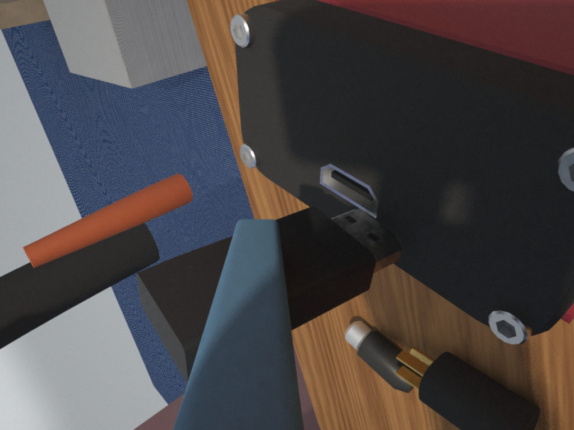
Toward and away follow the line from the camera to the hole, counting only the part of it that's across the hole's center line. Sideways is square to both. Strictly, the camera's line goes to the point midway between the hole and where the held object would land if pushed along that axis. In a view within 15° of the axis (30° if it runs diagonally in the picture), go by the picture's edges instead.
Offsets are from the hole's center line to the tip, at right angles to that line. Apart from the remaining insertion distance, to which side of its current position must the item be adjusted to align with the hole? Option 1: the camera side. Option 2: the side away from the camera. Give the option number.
2
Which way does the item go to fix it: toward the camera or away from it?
Away from the camera, 3.9 mm.
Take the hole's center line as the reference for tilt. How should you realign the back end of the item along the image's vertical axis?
Tilt it down
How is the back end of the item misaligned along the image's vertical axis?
Tilted up
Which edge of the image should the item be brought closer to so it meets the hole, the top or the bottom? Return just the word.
top
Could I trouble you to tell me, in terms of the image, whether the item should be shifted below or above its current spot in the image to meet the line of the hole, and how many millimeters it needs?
Above, 10.1 mm
